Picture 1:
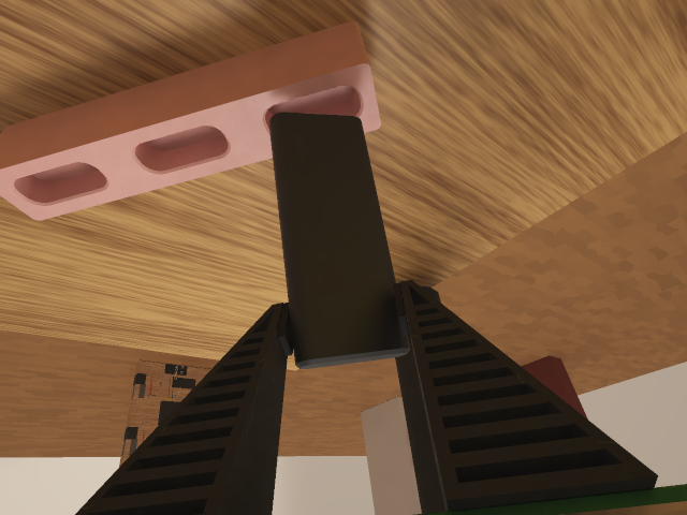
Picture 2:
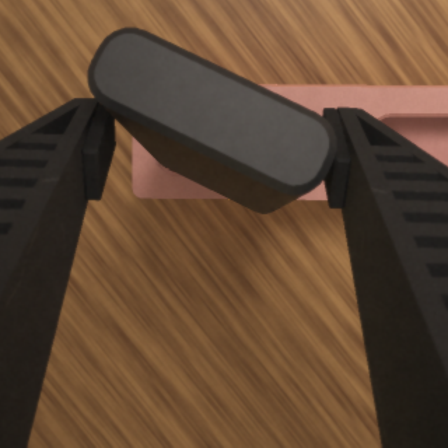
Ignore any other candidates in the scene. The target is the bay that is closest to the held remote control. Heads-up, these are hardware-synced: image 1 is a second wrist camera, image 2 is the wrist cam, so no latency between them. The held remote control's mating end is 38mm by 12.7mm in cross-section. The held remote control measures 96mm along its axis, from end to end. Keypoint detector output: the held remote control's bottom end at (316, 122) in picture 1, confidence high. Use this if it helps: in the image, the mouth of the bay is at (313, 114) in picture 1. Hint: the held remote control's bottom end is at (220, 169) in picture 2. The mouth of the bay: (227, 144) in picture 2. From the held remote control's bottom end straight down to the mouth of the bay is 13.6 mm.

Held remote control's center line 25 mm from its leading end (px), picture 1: (324, 174)
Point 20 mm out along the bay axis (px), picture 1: (317, 144)
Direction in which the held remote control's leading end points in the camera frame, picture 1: [-0.15, -0.92, 0.36]
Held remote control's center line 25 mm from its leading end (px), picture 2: (219, 159)
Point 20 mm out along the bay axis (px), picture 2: (225, 152)
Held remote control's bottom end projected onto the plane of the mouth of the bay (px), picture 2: (222, 162)
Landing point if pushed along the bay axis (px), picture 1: (313, 102)
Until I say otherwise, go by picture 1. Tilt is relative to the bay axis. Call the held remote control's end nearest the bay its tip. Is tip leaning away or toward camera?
toward
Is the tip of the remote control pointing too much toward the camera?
Yes
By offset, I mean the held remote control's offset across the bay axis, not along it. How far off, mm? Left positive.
-1 mm
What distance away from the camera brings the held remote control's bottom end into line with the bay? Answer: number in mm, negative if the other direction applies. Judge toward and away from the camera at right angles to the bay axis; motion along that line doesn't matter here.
6
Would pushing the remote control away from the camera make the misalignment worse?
No
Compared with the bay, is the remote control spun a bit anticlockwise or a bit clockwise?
clockwise
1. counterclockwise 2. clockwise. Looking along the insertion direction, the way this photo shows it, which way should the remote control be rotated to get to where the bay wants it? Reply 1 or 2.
1
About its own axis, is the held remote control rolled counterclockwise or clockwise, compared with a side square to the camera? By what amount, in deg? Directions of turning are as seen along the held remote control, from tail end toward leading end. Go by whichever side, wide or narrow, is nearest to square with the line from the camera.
Clockwise, 17°
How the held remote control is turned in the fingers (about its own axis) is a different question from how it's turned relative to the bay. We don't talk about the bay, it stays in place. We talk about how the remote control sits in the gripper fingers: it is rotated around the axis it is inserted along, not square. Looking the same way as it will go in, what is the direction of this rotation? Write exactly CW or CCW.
CW
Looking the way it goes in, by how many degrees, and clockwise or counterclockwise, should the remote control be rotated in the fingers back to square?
It should be rotated 24° counterclockwise back to square.
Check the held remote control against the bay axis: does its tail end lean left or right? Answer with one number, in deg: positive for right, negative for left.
1
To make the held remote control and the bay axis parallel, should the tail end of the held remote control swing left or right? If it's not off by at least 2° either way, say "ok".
ok
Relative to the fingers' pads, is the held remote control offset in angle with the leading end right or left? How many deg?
Left, 1°
